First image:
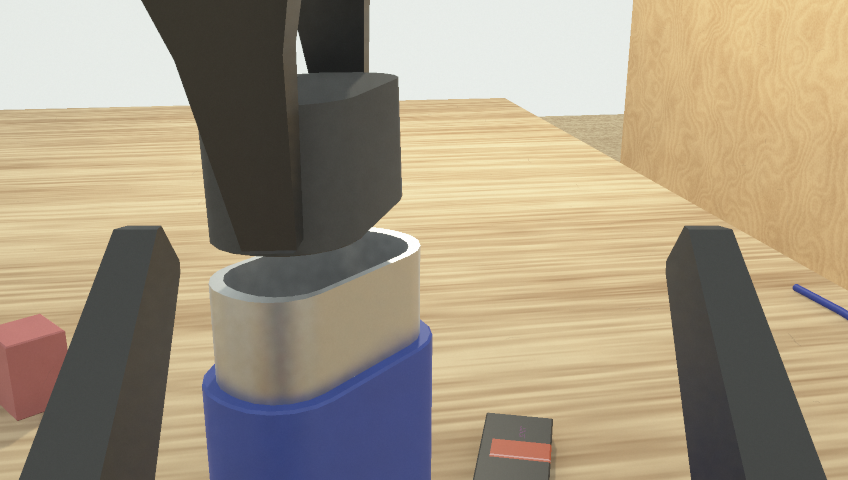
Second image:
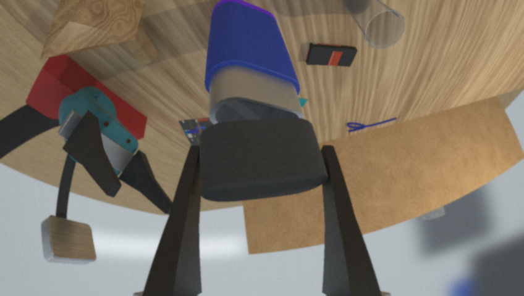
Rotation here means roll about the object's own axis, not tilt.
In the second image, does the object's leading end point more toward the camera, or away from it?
away
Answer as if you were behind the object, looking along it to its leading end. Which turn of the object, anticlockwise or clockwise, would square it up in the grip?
anticlockwise
